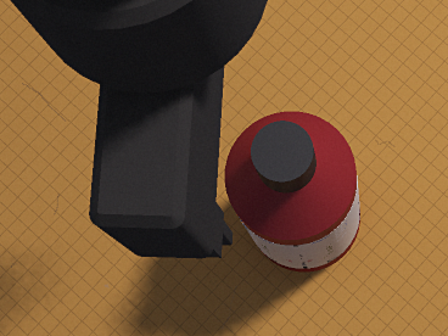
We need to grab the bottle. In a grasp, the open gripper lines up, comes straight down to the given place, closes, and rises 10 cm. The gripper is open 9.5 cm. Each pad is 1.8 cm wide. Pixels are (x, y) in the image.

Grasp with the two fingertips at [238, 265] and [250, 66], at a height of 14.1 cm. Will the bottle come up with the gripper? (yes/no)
no
